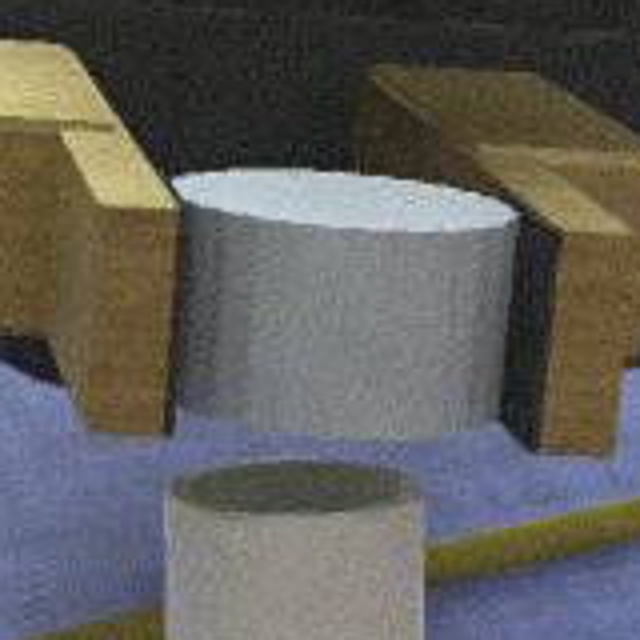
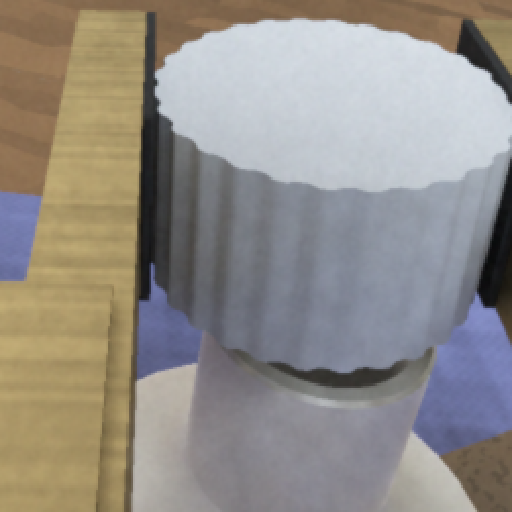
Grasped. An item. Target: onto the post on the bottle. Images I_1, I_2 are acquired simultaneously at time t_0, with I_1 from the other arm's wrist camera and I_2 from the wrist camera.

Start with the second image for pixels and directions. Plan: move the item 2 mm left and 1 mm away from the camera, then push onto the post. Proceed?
No. That move goes the wrong way. Tilt the item's rear end 5° right, pivoting on its leading end. Shift the item 2 mm right and 1 mm away from the camera. Then guide it straight on.

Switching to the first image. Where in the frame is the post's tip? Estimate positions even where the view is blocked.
[294, 486]

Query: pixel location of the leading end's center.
[325, 399]

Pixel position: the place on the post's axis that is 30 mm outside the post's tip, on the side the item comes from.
[292, 65]

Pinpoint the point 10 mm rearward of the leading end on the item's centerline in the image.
[337, 260]

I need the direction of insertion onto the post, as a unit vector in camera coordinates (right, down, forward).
[0.01, 0.96, 0.28]

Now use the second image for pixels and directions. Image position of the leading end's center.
[309, 256]

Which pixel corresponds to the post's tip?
[322, 317]

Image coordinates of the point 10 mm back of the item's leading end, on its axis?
[324, 145]

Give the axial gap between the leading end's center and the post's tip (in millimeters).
6

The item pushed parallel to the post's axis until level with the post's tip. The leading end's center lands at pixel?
[294, 317]

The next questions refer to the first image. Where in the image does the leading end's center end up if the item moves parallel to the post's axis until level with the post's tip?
[325, 484]
